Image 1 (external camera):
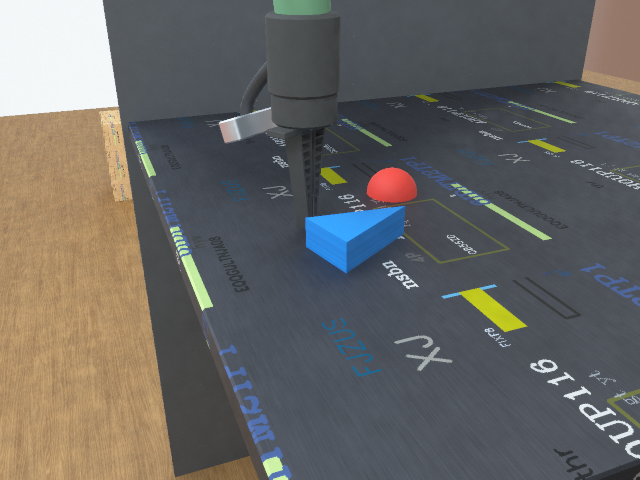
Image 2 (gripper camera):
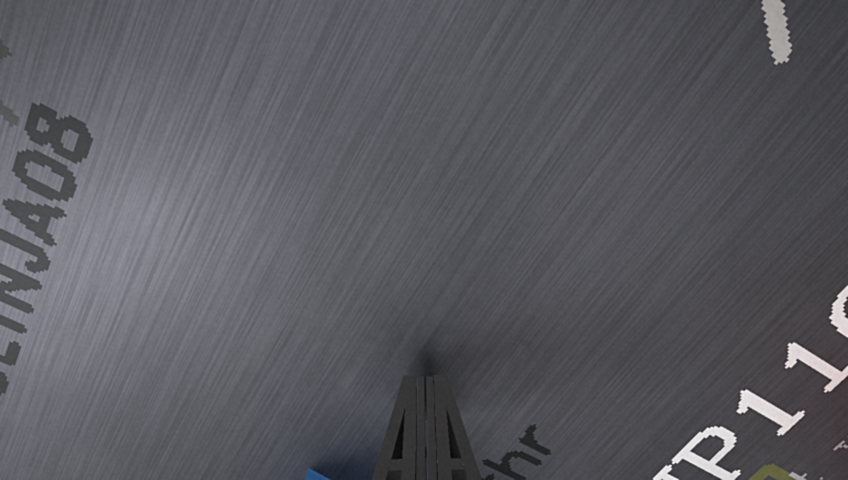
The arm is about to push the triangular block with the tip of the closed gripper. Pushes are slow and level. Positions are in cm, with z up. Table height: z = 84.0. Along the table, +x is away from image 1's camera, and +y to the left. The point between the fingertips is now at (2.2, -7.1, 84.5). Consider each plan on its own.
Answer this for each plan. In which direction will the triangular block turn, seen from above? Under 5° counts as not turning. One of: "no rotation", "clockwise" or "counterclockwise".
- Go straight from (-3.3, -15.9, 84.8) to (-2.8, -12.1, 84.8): no rotation
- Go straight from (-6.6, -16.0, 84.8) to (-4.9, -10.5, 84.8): clockwise
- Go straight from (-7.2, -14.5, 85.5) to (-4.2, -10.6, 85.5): clockwise
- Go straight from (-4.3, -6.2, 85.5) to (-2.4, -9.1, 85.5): clockwise
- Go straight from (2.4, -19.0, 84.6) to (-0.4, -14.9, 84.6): no rotation
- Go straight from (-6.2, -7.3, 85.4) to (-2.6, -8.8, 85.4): clockwise
